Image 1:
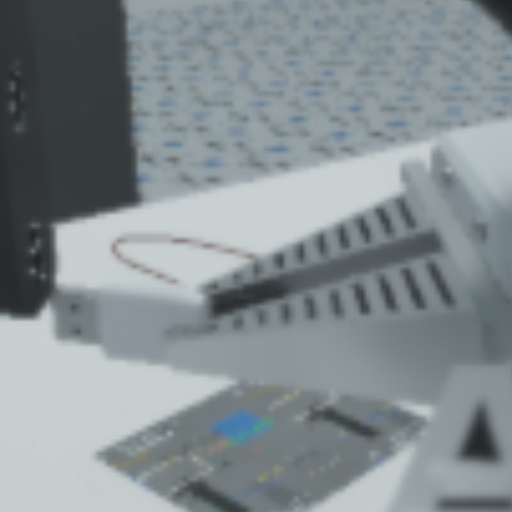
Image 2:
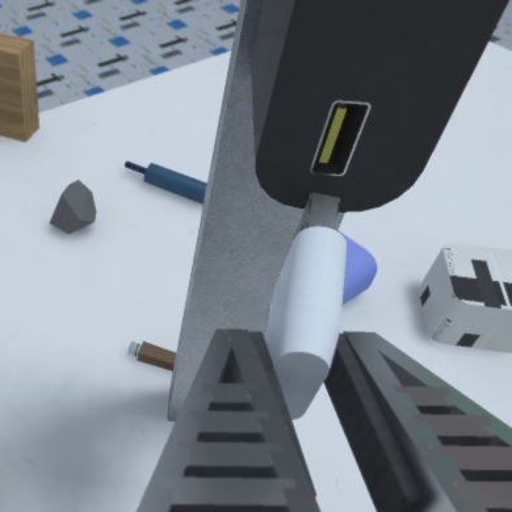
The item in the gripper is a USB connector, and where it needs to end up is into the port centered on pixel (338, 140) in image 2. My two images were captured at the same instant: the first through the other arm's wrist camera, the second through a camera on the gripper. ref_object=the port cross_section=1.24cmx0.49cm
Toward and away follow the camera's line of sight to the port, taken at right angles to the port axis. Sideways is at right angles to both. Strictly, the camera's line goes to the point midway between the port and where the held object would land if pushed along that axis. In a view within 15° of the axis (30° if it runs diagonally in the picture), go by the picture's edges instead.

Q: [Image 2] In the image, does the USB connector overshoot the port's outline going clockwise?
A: Yes.

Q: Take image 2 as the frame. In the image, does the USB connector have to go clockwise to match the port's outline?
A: No.

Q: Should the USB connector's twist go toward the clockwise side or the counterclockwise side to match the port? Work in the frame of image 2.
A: counterclockwise

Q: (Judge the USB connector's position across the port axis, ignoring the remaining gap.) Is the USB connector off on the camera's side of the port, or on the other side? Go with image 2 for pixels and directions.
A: the other side

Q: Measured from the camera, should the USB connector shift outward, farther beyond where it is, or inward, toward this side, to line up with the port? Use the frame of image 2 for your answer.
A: Inward

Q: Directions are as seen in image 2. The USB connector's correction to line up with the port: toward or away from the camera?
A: Toward

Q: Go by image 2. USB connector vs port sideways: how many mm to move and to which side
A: 6 mm, right

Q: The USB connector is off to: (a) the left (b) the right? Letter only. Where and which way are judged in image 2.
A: a

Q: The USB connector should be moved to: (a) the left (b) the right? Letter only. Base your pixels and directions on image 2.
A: b

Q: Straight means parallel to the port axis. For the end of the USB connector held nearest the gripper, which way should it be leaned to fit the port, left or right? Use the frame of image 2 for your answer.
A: right
